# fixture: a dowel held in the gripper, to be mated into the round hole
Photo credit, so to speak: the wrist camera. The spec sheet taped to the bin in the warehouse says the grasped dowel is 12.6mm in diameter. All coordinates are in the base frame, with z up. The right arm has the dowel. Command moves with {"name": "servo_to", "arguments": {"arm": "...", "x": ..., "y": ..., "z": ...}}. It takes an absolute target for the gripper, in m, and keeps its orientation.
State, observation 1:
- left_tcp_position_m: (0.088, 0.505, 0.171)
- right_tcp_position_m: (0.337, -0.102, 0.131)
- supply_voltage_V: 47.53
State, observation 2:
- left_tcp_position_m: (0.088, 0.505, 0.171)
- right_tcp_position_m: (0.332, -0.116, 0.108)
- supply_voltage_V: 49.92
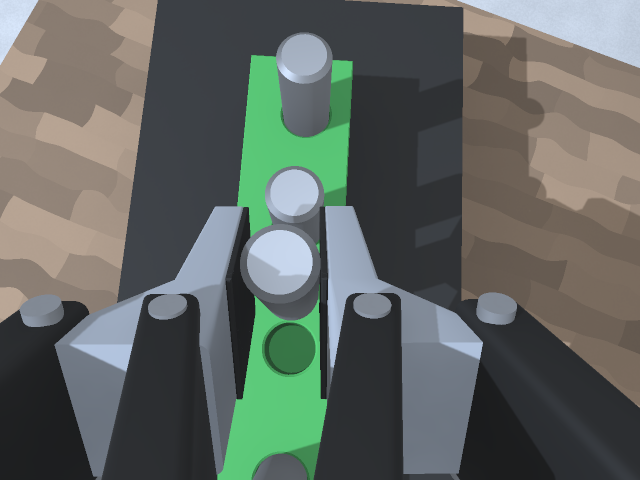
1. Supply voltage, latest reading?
49.92 V
